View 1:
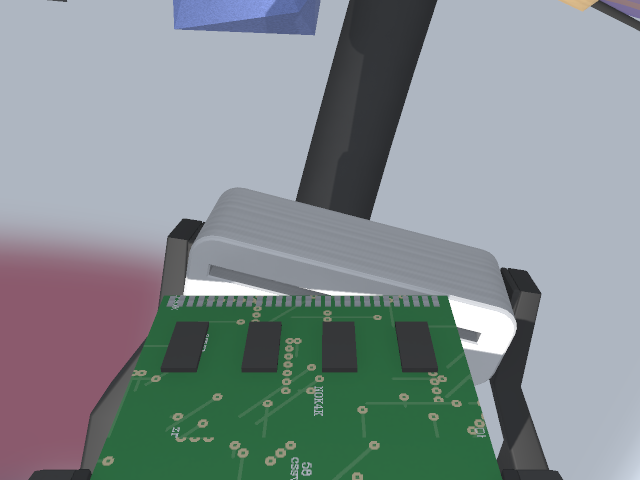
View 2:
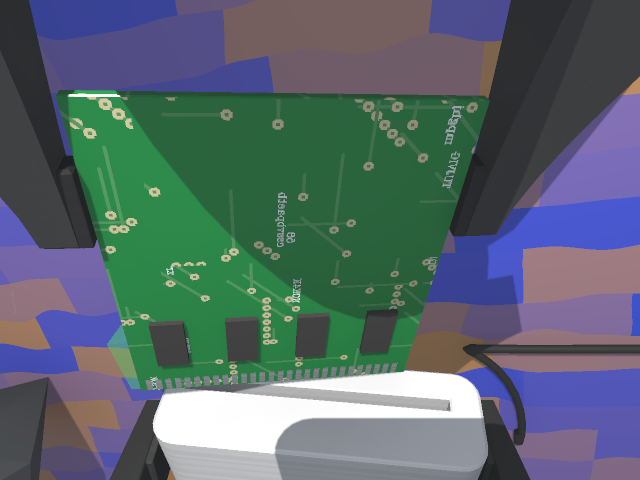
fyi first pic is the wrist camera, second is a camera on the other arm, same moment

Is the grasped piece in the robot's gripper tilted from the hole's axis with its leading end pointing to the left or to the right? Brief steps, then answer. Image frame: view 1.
Leading end at (305, 297)
30 mm back along its center line: (300, 407)
If it were straight, that would be at (284, 403)
The difference has a component of 16.4 px to the right
At about 6.09 px/mm, that's 16.4 / 6.09 = 2.7 mm
Its back end leans asin(2.7 / 30) = 5° that way, so its leading end points to the left
Answer: left

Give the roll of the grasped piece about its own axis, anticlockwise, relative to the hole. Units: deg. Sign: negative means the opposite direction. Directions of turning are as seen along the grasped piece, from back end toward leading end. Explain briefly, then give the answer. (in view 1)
Across its leading end, its midline runs from (169, 297) to (442, 297)
Matched to the hole, that would run from (168, 271) to (435, 323)
So it's rolled about 14° anticlockwise
Answer: 14

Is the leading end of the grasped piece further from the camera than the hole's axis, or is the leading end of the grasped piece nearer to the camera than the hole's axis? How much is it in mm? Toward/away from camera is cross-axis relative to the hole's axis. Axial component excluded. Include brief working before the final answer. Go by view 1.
View 1: leading end at (305, 297), hole at (345, 305)
View 2: leading end at (277, 378), hole at (315, 393)
Let g be the gap along the axis, d the offset away from view 1's camera, and s the offset to the right in view 1
s ≈ -8.6 mm
In view 1 it looks -0.6 mm out along the axis: 0.59 g + 0.81 d + 0.05 s = -0.6
In view 2 it looks 3.6 mm out along the axis: 0.54 g - 0.84 d - 0.03 s = 3.6
Solving: g = 2.7 mm, d = -2.2 mm
Answer: nearer, 2.2 mm

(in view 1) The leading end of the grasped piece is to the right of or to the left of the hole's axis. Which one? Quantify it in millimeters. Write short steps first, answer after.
Leading end at (305, 297), hole at (345, 305)
Gap along the axis ≈ 2.7 mm
Pushed straight in, it lands at (307, 290)
Its miss has a component of 40.2 px to the left
Scale that way ≈ 4.69 px/mm
Offset = 40.2 / 4.69 = 8.6 mm
Answer: left, 8.6 mm
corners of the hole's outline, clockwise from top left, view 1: (210, 265), (481, 334), (477, 343), (208, 276)
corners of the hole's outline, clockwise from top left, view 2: (188, 377), (449, 399), (450, 409), (185, 387)
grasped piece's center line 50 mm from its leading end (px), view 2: (282, 199)
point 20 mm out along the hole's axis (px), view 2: (313, 336)
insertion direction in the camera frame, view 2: [0.02, 0.76, 0.65]
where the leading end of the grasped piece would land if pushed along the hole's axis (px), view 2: (278, 385)
